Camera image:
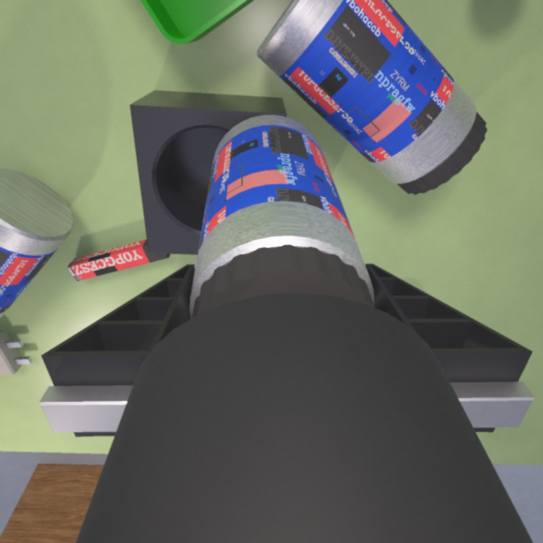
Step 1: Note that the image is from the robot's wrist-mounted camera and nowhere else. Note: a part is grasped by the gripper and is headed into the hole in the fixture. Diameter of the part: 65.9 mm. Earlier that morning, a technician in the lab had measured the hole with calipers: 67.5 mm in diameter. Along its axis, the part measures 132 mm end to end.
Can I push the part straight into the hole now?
Not yet. Swing the part's back end 3.2° left and 6.5° to the near side, pivoting on its leading end. Shift the part 3.3 cm left and 1.8 cm to the far side. Then slide it straight in.
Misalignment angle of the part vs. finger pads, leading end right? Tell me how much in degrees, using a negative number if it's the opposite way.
-1.8
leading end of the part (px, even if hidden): [268, 170]
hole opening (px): [210, 185]
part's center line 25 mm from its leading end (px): [270, 190]
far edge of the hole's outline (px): [204, 233]
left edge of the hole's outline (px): [155, 174]
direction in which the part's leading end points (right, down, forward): [-0.05, -0.63, 0.77]
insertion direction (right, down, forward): [-0.02, -0.53, 0.85]
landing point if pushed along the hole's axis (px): [268, 168]
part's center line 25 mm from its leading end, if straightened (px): [269, 185]
